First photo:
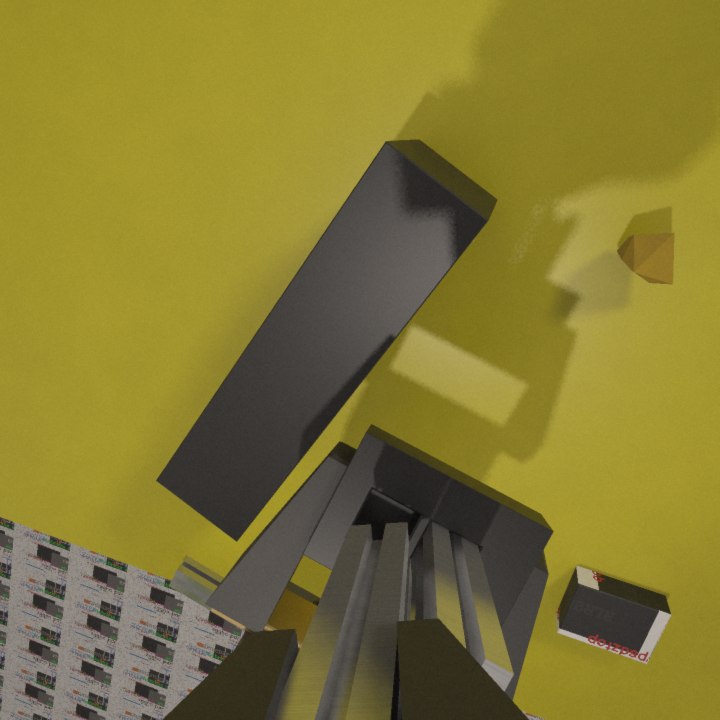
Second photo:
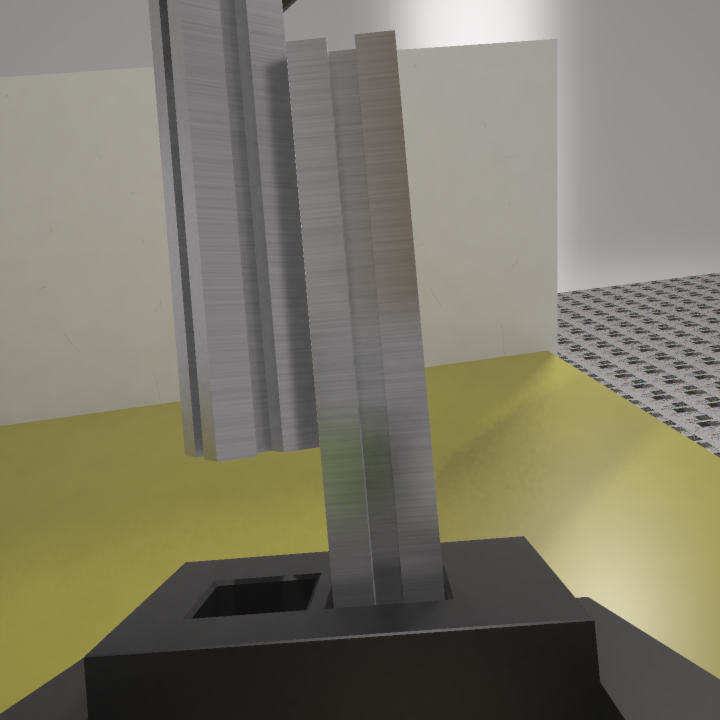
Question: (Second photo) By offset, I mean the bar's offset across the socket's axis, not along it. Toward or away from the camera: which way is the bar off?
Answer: Toward the camera

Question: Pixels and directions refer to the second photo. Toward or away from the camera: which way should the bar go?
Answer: Away from the camera

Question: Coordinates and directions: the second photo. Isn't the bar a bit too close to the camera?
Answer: Yes

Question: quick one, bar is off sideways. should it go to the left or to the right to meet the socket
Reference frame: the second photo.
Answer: to the left
